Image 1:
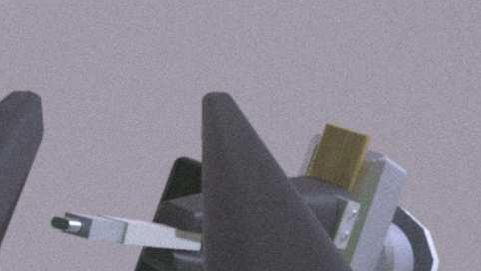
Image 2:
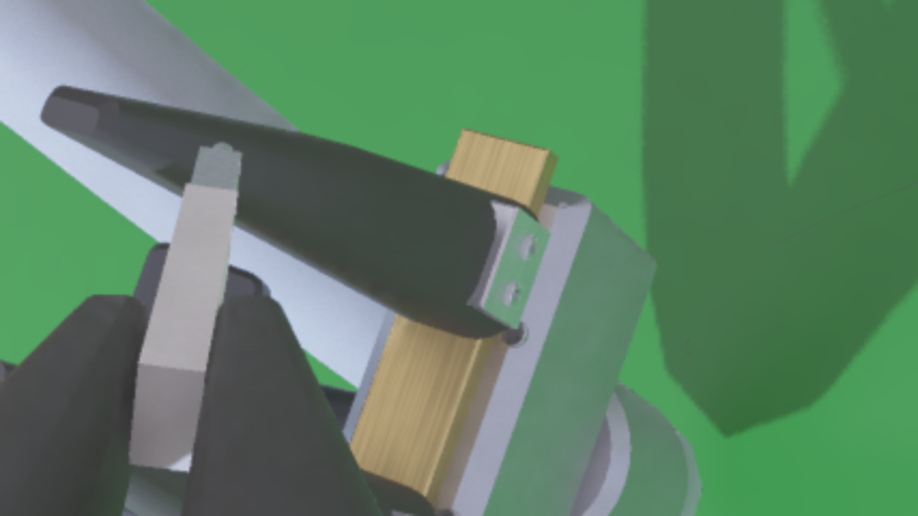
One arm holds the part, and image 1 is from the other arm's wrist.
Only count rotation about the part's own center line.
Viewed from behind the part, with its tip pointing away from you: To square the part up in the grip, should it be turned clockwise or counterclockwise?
Counterclockwise
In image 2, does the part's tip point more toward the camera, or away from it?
Away
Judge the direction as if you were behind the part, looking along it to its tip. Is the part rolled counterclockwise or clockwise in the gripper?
Clockwise
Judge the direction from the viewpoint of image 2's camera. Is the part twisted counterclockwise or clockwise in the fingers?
Clockwise
